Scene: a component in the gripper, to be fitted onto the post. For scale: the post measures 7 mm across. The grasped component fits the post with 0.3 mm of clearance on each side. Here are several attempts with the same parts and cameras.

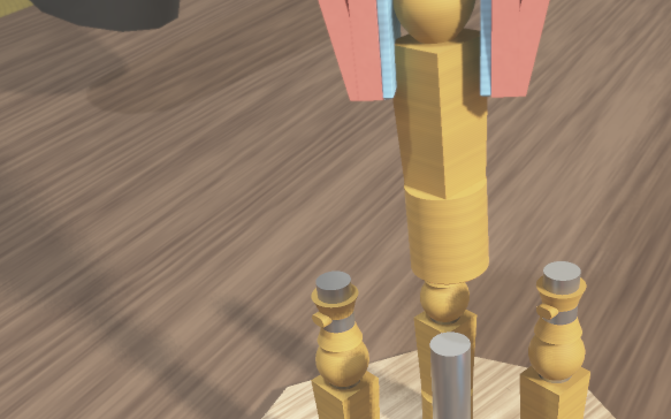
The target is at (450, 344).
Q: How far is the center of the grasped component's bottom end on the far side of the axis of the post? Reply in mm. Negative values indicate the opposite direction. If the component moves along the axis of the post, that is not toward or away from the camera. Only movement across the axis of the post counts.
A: +2.2

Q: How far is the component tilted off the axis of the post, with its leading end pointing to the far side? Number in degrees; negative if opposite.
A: -1

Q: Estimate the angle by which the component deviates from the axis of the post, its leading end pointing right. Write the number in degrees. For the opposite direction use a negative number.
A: +2

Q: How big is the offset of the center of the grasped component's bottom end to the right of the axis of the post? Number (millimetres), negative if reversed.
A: +0.2

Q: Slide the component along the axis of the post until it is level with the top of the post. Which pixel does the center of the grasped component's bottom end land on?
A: (451, 336)

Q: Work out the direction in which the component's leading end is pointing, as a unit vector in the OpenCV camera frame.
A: [0.12, 0.82, 0.56]

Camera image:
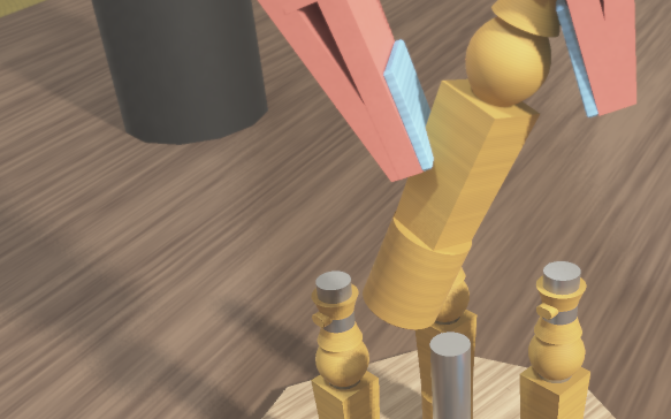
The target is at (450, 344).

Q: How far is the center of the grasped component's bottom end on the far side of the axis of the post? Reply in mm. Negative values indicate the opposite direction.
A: -3.8

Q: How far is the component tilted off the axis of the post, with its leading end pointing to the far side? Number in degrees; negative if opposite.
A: +1

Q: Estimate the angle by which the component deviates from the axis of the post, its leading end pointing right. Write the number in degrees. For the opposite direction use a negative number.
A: -23

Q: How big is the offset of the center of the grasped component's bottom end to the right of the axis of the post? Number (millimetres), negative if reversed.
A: -8.2

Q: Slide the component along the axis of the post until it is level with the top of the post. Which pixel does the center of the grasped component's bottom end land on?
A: (402, 359)

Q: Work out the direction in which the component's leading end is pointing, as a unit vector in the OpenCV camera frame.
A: [-0.30, 0.75, 0.59]

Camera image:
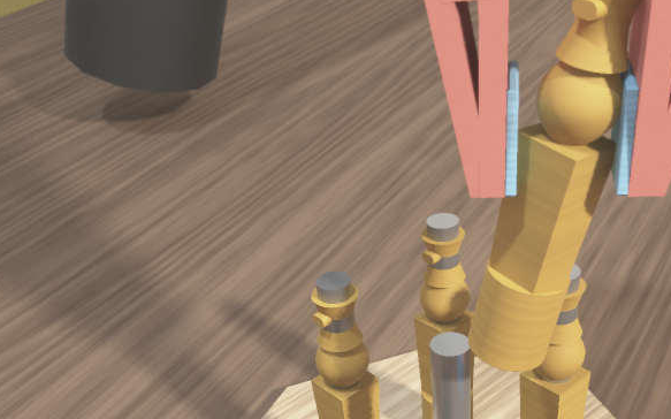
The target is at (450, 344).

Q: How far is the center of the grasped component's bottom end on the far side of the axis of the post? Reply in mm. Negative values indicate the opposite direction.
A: -5.8

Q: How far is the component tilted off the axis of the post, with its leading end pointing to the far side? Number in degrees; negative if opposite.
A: 0

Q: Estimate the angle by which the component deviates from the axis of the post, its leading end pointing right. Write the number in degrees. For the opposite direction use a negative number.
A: -12

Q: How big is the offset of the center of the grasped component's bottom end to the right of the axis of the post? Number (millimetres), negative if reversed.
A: +9.3

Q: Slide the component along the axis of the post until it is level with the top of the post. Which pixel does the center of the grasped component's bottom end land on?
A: (505, 365)

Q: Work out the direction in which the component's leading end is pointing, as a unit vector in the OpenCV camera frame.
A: [-0.12, 0.79, 0.61]

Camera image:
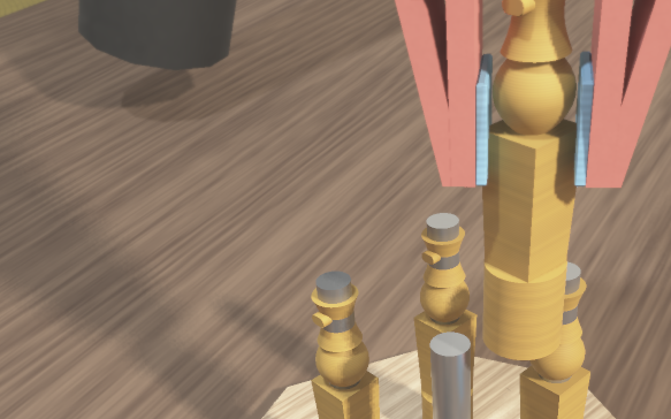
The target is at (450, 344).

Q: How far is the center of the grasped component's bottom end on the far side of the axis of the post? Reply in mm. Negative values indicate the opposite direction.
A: -2.1

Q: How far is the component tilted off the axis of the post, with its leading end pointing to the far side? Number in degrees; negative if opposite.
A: 0

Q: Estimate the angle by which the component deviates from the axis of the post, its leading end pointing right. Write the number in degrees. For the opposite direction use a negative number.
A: -1

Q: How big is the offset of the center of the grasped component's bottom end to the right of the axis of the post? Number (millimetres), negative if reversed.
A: +12.0

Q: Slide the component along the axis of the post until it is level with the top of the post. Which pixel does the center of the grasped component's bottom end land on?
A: (520, 352)

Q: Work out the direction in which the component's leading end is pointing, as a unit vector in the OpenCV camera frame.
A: [0.08, 0.81, 0.59]

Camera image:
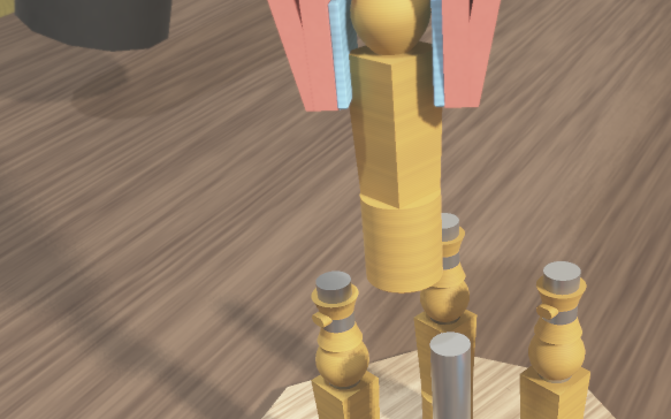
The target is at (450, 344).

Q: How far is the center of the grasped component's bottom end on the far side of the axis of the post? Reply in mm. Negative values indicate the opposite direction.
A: +2.4

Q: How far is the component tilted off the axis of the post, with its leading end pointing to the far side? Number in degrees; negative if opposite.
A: -2

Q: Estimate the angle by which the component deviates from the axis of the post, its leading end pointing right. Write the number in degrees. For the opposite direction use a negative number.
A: 0

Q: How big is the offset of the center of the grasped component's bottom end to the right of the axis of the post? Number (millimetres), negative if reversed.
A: -7.3

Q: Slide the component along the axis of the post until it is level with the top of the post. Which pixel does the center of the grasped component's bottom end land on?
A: (408, 337)

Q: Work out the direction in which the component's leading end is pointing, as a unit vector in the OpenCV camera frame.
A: [0.08, 0.83, 0.55]
